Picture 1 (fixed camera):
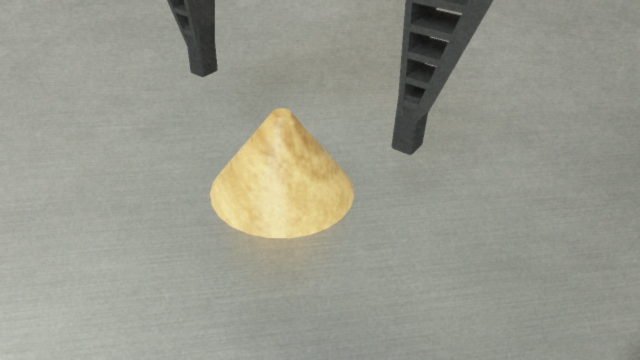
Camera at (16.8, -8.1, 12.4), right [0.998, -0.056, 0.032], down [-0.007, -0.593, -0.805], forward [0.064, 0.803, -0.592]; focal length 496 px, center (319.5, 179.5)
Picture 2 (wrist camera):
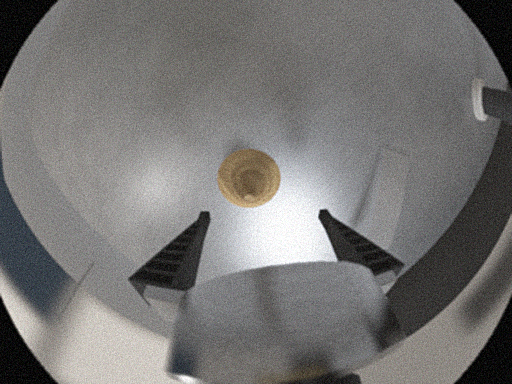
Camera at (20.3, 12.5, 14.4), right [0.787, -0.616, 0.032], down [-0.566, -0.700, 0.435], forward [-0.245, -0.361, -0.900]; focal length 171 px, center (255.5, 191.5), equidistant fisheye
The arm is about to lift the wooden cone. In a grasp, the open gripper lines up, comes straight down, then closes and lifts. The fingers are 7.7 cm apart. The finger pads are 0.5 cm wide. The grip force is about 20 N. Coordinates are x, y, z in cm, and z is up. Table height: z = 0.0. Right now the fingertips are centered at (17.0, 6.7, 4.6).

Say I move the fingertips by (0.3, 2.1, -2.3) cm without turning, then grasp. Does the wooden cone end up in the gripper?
No

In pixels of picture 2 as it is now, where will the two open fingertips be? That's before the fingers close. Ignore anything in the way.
(200, 179) and (298, 178)

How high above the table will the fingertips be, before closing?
2.2 cm
